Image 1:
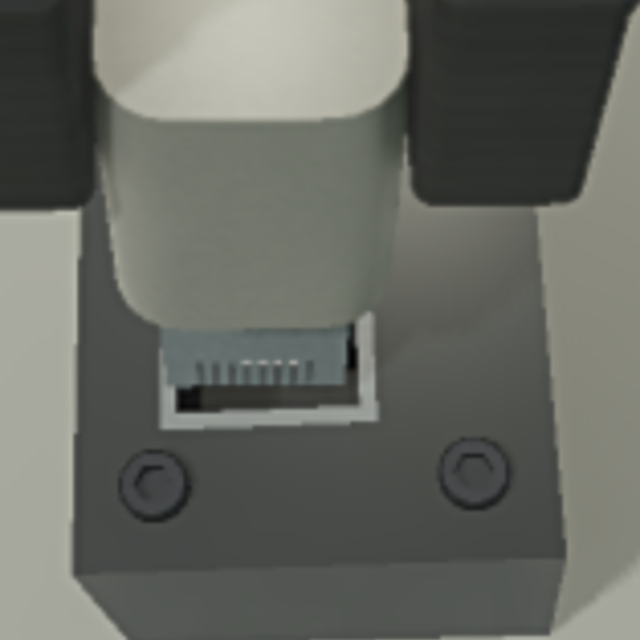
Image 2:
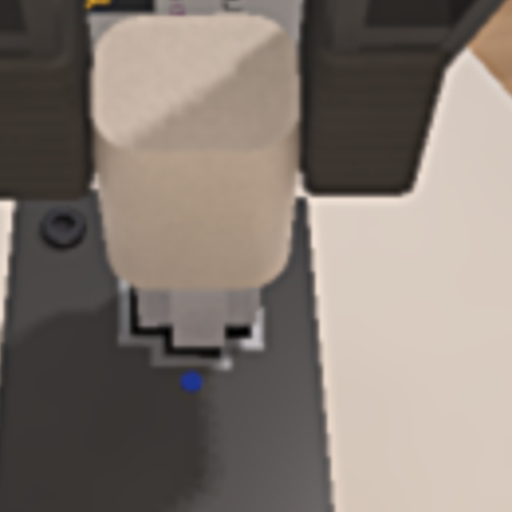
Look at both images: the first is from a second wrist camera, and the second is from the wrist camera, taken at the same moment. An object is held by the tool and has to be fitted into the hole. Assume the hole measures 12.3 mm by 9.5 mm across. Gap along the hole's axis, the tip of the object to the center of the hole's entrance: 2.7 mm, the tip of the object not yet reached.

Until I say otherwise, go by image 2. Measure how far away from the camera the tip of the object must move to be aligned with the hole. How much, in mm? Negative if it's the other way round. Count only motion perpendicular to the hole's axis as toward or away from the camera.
0.3
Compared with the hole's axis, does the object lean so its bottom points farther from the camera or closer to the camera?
farther
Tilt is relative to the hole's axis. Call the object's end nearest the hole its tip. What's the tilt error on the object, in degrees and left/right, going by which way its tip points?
4.2° right
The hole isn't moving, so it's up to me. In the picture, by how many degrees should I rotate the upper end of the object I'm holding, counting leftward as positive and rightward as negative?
-4.2°
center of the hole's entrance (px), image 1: (266, 358)
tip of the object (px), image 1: (254, 340)
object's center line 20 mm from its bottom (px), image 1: (252, 194)
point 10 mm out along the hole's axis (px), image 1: (252, 309)
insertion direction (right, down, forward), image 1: [0.11, 0.44, 0.89]
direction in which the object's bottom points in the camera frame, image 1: [0.02, 0.54, 0.84]
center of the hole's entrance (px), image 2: (190, 306)
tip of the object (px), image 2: (198, 295)
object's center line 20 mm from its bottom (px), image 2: (197, 199)
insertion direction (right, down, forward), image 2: [-0.07, 0.63, 0.77]
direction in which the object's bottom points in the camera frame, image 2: [0.02, 0.54, 0.84]
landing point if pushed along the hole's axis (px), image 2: (196, 309)
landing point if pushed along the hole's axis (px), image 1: (258, 353)
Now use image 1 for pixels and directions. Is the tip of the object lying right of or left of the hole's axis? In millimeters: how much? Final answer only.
0.5 mm left
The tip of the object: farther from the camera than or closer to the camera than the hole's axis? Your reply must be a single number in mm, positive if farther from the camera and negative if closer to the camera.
0.5
